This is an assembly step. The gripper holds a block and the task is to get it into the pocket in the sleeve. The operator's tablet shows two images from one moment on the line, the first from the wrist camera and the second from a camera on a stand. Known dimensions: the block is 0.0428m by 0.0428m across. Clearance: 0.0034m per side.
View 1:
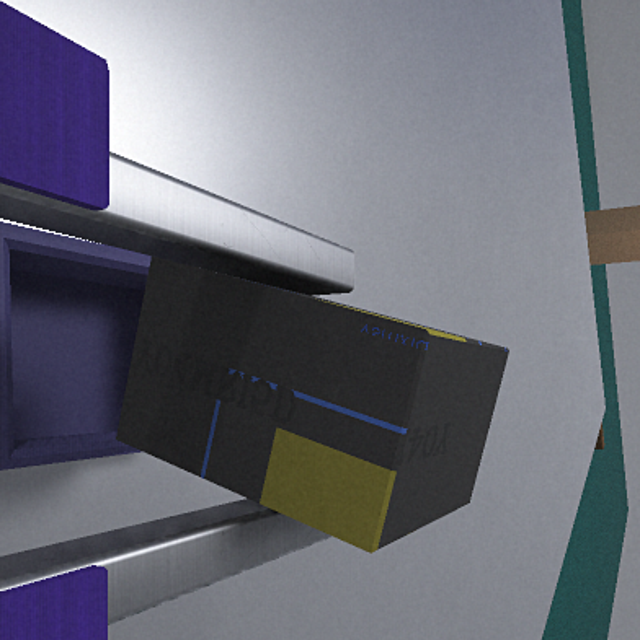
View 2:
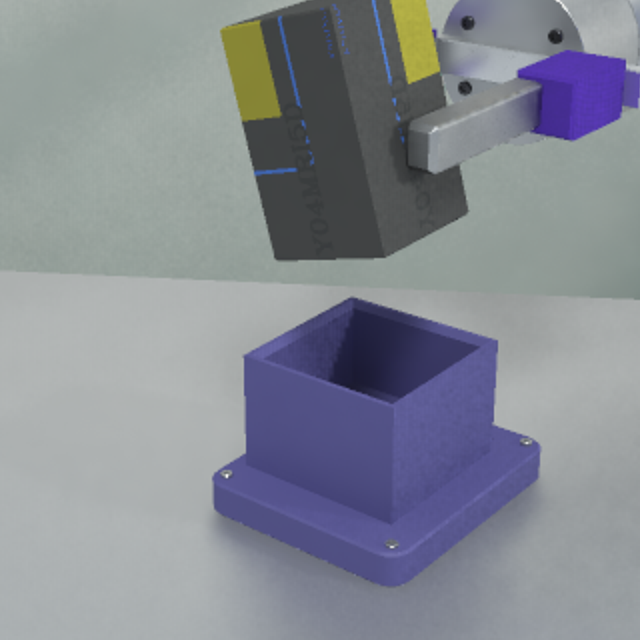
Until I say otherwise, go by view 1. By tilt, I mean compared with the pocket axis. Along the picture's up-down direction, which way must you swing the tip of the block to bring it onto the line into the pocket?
Downward
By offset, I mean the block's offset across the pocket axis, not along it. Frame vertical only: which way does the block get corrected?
Toward the top
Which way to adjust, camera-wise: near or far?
Far.
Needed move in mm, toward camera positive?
-1.0 mm
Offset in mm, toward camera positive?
1.0 mm
